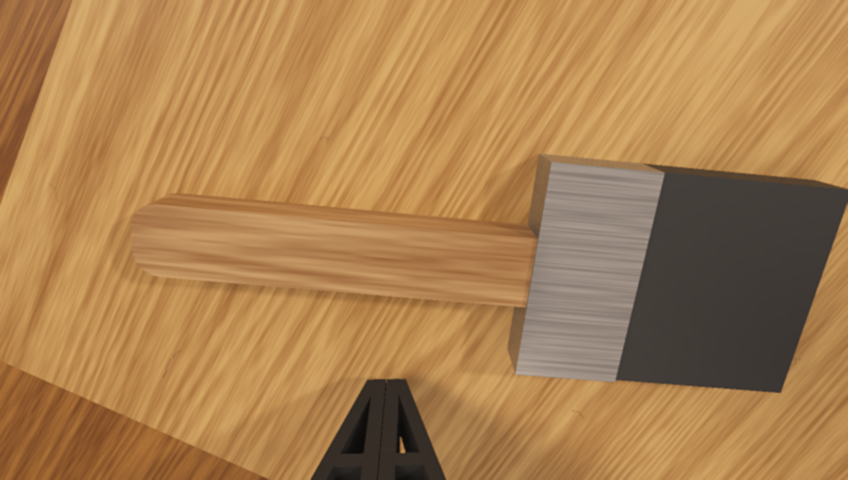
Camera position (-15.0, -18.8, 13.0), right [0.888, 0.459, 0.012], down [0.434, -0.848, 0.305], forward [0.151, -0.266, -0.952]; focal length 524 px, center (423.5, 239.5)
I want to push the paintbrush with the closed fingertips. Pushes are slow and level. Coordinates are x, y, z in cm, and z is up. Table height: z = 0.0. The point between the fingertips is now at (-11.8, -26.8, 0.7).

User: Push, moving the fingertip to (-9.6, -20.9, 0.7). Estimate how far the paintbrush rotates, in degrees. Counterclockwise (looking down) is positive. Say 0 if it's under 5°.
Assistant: 0

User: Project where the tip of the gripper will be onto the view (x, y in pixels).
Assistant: (571, 252)

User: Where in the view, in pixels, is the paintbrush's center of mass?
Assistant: (550, 267)
